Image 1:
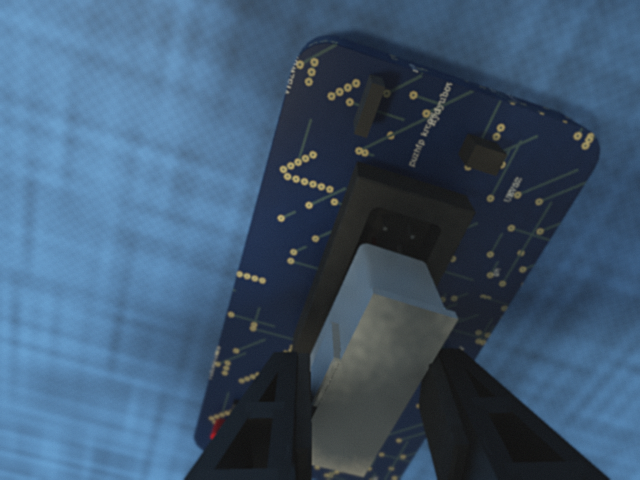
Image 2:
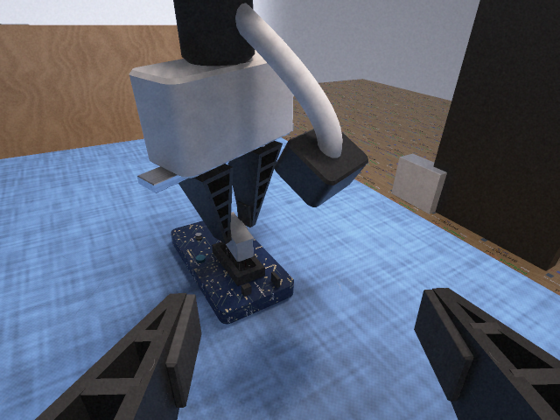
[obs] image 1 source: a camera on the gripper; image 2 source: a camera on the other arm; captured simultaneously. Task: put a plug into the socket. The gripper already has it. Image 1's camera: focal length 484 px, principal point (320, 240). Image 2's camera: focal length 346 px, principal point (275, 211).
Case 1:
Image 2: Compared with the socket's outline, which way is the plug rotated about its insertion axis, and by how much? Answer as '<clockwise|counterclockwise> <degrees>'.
clockwise 3

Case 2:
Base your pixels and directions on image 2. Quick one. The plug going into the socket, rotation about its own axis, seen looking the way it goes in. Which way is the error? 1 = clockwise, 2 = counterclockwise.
1

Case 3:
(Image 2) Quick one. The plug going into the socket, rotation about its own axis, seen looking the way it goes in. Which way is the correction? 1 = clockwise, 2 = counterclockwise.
2

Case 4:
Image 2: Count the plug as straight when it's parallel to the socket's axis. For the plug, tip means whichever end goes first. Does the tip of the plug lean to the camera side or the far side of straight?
It leans to the far side, by 4°.

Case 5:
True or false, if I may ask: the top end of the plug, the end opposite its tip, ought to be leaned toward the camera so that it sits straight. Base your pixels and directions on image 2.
False

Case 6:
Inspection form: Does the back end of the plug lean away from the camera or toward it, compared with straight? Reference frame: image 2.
The back end leans 4° toward the camera.

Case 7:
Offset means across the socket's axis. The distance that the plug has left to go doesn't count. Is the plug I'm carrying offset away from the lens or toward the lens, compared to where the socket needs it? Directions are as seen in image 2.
It's offset away from the lens.

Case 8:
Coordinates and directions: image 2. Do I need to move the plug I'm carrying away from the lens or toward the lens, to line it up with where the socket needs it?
I need to move it toward the lens.

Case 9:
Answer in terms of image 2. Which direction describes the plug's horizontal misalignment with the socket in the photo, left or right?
Left

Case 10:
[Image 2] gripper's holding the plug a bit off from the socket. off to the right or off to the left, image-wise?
to the left

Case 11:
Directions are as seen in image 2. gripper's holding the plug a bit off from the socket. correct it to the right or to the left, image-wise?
to the right

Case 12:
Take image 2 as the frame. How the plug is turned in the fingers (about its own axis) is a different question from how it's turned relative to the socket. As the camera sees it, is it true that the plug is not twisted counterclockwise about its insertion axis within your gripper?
Yes

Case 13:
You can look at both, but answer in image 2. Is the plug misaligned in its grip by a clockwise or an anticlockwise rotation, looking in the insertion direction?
Clockwise
